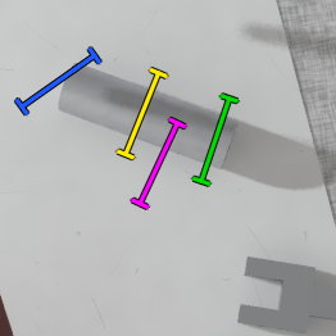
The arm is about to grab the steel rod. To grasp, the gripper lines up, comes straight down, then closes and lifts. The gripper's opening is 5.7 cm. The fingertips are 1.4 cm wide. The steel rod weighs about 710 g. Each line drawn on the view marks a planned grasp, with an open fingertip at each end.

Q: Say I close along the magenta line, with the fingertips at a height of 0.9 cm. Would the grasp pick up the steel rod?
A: No.
